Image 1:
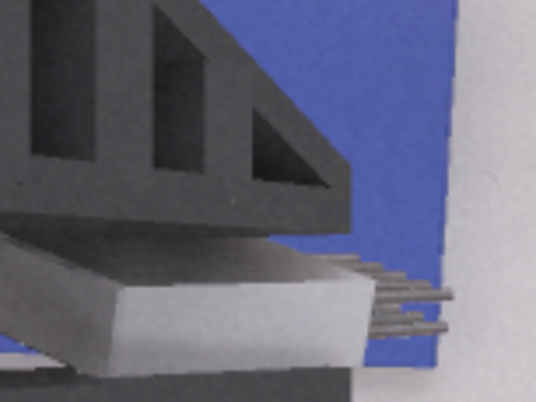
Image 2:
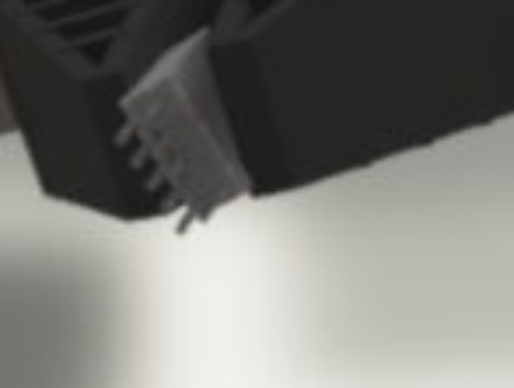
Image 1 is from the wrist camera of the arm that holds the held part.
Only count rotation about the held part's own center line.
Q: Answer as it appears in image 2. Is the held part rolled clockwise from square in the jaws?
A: No

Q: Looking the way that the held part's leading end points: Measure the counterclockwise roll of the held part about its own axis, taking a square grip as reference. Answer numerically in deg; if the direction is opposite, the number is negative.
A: -16

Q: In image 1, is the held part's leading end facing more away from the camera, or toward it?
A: Away

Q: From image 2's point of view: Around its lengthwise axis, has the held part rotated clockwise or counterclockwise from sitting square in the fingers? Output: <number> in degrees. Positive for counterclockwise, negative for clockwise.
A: 16

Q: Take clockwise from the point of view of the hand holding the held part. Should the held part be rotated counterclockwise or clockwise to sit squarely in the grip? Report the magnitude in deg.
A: Counterclockwise, 16°
